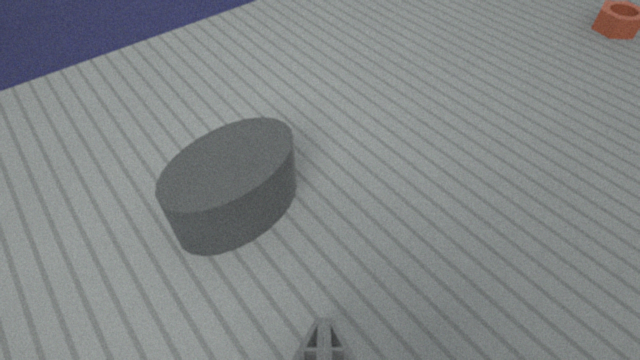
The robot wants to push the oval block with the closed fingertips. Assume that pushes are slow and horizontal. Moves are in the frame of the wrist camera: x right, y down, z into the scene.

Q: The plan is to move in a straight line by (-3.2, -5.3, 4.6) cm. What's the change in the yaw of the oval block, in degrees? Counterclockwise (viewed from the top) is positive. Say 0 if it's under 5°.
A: 41

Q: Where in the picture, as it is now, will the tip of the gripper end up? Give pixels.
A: (251, 171)

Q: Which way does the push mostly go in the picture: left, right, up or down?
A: up
